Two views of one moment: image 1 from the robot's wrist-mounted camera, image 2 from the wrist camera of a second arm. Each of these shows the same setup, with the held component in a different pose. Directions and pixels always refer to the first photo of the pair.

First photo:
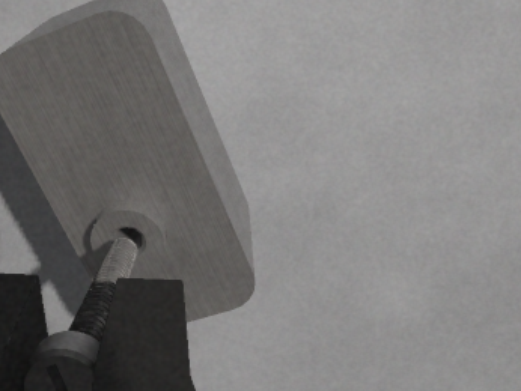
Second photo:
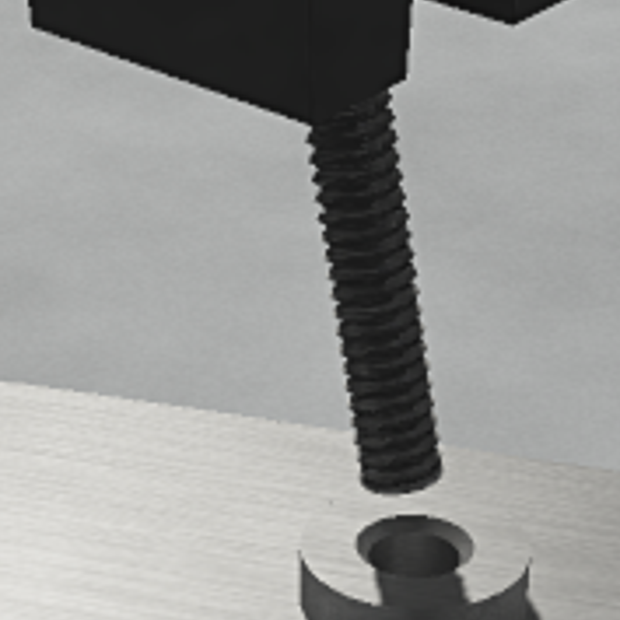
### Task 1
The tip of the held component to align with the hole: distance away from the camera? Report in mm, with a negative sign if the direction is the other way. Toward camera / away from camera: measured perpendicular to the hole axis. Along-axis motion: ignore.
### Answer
1.3
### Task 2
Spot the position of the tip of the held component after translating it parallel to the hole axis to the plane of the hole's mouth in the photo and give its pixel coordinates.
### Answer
(127, 237)

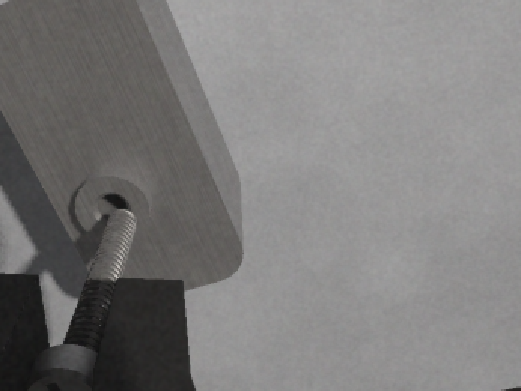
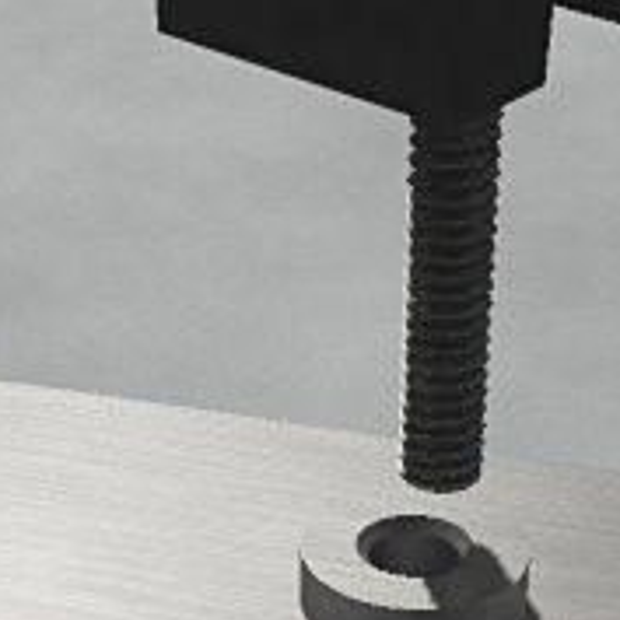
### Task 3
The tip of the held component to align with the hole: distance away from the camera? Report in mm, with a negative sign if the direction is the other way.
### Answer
1.2
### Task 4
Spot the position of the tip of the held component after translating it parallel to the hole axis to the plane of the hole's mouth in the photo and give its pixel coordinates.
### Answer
(126, 209)
